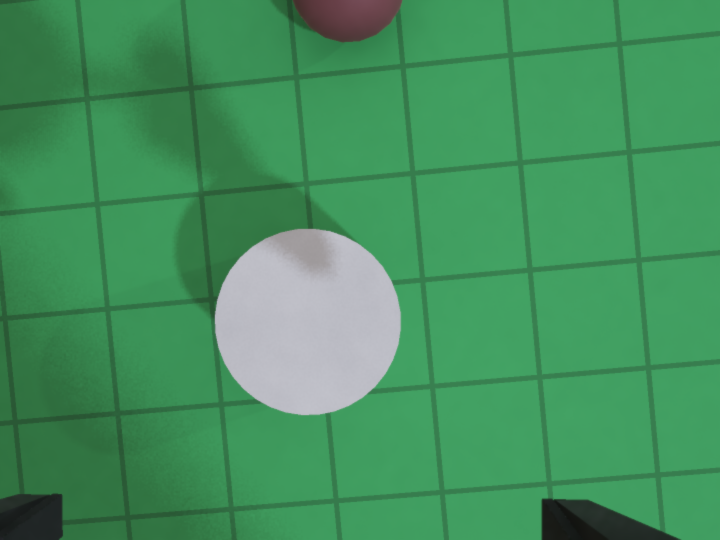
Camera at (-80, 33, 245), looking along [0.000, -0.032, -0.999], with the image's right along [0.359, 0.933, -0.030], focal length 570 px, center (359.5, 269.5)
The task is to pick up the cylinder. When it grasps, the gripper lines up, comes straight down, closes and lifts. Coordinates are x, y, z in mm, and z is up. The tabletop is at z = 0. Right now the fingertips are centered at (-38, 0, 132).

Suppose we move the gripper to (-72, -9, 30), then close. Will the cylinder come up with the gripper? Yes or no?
Yes
